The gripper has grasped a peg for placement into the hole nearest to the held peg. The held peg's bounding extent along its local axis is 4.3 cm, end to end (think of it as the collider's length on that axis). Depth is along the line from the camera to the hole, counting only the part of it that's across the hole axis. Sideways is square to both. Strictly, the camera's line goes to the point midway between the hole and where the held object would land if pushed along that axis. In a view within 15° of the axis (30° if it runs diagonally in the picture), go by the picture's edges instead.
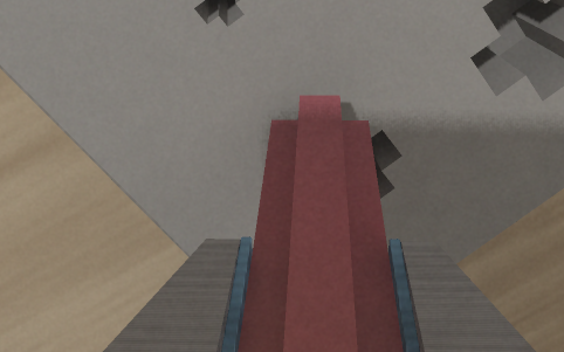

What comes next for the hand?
Tilt the peg's tail end 11° right and 3° to the near side, pivoting on its tip. Turn it 35° counterclockwise, as seen from its tail end. Move the peg 3.6 mm right and 11.0 mm to the far side. Then guide it straight in.
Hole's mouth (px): [356, 169]
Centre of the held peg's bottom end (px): [319, 136]
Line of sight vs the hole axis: 34°
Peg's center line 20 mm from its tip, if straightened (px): [347, 216]
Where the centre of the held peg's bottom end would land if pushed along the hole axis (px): [314, 122]
